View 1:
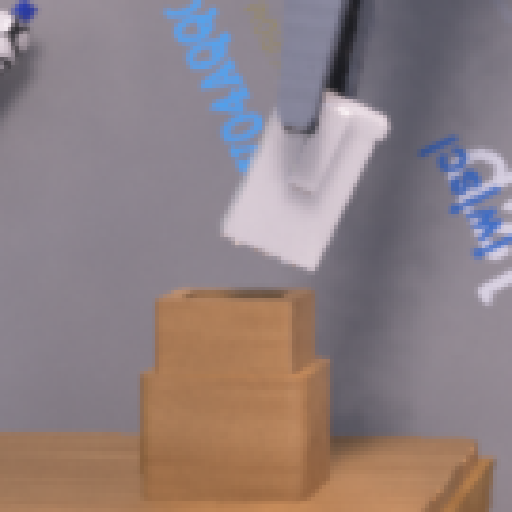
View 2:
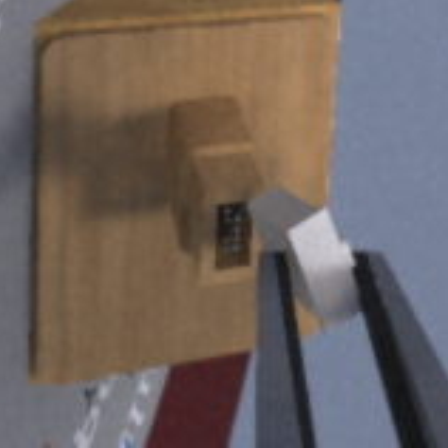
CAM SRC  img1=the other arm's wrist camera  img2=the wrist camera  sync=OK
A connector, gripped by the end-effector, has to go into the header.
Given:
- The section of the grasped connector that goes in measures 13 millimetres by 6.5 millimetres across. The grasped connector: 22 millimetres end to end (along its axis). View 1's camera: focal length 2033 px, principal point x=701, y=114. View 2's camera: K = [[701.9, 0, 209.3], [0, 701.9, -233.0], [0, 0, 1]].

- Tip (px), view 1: x=266, y=248
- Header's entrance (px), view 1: x=236, y=294
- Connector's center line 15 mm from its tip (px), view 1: x=314, y=148
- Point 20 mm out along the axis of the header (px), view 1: x=234, y=147
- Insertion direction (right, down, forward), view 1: [0.00, 1.00, 0.05]
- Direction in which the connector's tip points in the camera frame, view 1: [-0.44, 0.89, 0.11]
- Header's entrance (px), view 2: x=233, y=235
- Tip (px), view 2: x=274, y=231
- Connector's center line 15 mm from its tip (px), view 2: x=307, y=255
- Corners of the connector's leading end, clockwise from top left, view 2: x=245, y=202, x=275, y=184, x=304, y=259, x=273, y=279
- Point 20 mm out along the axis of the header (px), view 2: x=267, y=330
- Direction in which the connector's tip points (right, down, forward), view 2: [-0.27, 0.33, 0.90]
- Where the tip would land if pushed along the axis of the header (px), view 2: x=262, y=203
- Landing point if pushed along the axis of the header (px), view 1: x=267, y=300

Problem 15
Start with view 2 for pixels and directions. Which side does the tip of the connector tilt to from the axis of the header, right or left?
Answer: Left

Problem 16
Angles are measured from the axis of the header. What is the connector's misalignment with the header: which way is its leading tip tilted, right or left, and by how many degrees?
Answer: Left, 12 degrees

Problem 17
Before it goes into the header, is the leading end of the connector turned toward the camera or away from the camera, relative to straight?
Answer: away

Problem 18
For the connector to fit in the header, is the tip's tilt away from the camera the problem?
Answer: Yes

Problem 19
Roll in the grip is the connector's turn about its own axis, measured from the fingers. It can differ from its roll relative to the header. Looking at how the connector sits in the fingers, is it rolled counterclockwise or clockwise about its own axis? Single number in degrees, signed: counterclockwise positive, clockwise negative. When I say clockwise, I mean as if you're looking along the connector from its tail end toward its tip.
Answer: 23

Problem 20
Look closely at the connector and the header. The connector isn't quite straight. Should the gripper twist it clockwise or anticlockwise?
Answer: clockwise

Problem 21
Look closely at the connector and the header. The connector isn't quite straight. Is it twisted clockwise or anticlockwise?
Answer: anticlockwise

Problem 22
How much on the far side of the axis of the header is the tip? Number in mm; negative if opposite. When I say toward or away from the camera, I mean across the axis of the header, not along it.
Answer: -3.4
